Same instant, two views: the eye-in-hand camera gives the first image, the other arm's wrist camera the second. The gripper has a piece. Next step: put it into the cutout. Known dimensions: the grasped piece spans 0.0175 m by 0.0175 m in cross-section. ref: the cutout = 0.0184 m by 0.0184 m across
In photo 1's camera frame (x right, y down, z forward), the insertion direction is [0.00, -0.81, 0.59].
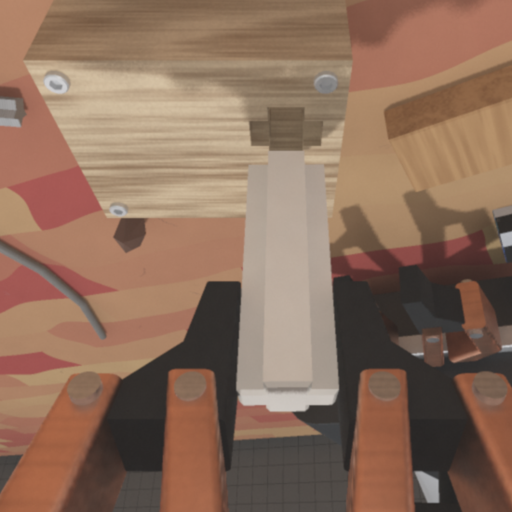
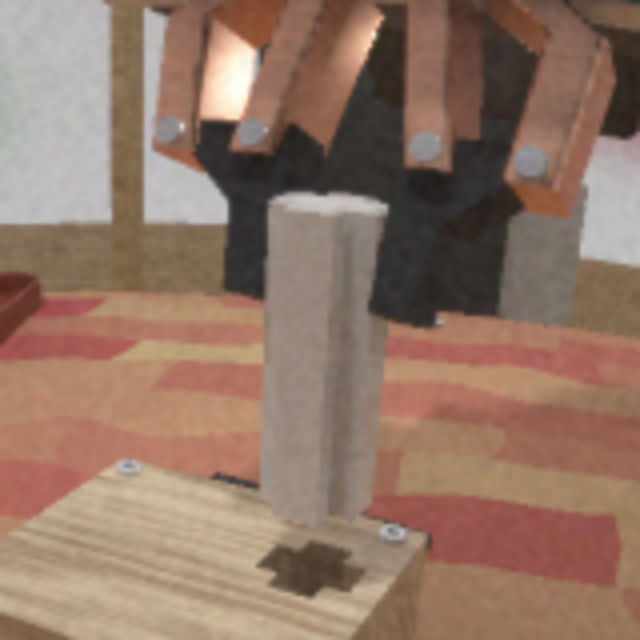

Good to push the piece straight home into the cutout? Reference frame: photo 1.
Yes. It's lined up and straight, so guide it straight in.
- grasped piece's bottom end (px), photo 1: [286, 173]
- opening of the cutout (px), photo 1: [286, 133]
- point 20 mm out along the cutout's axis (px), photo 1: [285, 196]
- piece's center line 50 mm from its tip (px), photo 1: [287, 389]
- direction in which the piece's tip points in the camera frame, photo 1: [-0.01, -0.81, 0.59]
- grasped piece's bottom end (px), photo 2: [315, 503]
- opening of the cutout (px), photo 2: [311, 568]
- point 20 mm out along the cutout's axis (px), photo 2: [316, 467]
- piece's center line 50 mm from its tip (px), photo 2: [333, 212]
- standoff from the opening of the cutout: 13.0 mm
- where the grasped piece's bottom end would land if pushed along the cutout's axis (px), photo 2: [311, 568]
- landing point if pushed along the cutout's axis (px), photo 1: [286, 133]
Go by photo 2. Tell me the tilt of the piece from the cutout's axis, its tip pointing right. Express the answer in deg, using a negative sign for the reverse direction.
0
